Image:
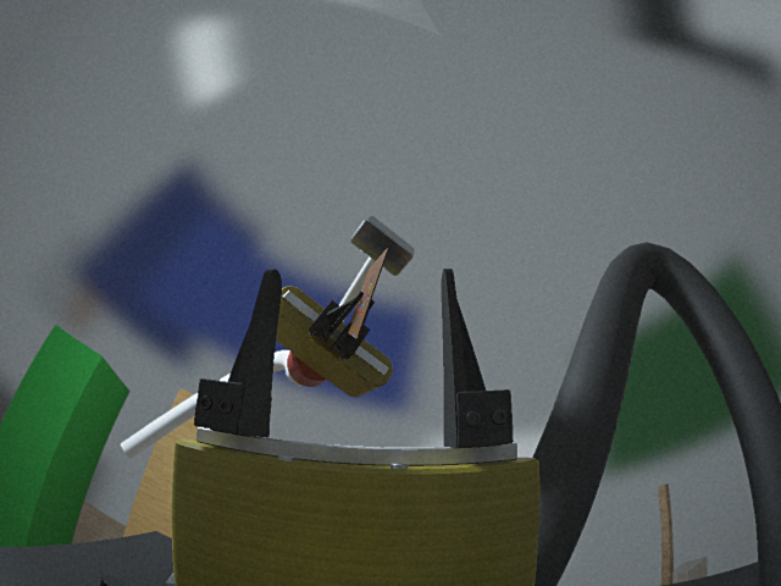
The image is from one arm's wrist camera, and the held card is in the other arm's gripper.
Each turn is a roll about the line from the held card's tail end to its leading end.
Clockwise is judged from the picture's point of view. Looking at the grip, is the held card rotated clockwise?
No
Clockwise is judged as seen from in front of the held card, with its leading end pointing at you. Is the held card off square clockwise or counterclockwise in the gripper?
Counterclockwise
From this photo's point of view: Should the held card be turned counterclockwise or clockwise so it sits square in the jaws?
Clockwise
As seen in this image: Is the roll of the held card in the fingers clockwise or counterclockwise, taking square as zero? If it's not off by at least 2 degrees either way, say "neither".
Counterclockwise
